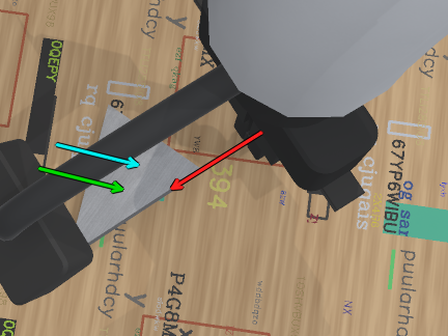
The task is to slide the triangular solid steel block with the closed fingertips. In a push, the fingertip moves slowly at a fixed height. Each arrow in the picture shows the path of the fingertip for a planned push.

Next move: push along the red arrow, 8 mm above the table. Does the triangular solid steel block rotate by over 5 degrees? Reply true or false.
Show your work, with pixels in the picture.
The push goes from [261, 132] to [172, 188].
In the picture, it goes mostly left.
The center of mass is at [126, 177].
The push's line passes below the center of mass.
Pushing left, below the center of mass, turns it clockwise.
Answer: true
